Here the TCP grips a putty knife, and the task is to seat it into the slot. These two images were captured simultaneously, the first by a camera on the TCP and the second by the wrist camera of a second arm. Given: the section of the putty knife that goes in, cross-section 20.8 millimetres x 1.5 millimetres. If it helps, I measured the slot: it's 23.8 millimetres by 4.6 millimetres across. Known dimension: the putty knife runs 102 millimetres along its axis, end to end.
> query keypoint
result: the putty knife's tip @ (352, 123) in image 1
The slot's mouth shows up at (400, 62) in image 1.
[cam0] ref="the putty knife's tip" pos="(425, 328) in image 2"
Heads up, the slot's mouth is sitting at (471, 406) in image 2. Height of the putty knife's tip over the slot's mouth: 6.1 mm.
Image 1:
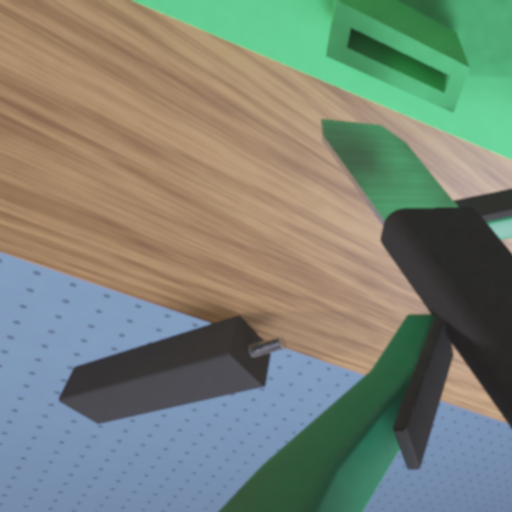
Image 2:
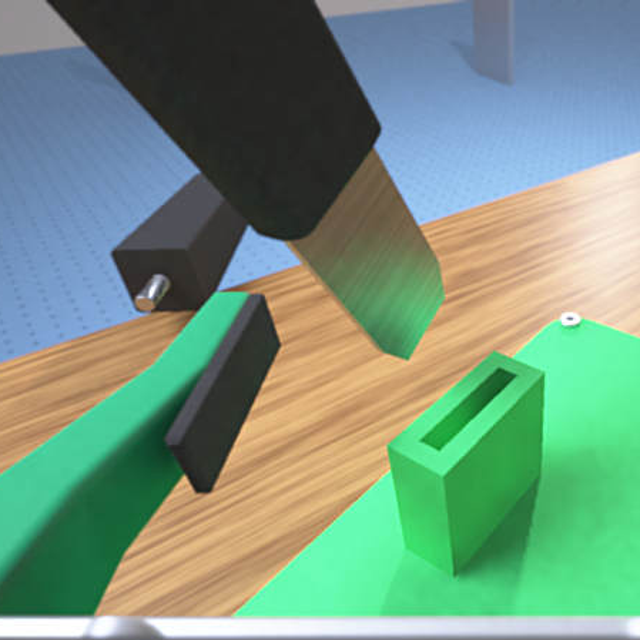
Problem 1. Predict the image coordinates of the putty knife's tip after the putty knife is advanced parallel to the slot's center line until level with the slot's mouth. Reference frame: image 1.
(352, 113)
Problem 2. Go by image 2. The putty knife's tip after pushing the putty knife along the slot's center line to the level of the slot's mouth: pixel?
(428, 353)
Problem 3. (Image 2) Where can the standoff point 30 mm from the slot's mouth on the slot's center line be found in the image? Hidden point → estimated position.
(462, 260)
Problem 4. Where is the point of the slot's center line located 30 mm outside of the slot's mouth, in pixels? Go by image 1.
(407, 112)
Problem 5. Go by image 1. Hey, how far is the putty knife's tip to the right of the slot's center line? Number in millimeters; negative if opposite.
-11.8
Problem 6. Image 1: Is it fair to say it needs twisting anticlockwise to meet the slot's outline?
No
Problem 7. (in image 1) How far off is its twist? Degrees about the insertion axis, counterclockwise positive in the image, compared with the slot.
+5
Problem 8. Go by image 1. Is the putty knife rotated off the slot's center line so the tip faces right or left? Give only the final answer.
Left
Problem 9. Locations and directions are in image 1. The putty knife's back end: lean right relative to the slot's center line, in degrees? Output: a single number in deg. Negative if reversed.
24
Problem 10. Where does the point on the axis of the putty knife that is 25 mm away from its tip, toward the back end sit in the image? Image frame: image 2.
(368, 245)
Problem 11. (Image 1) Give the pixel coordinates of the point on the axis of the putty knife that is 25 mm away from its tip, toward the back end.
(399, 184)
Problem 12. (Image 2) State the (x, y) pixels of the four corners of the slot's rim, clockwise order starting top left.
(418, 440), (498, 367), (518, 375), (439, 451)
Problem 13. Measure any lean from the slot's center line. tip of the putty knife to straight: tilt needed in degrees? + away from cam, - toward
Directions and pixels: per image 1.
+8°
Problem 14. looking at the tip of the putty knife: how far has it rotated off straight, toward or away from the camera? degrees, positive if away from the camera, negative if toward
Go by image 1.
-8°
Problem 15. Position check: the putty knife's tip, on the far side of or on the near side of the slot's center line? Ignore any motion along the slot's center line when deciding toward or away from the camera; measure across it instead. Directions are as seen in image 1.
Far side
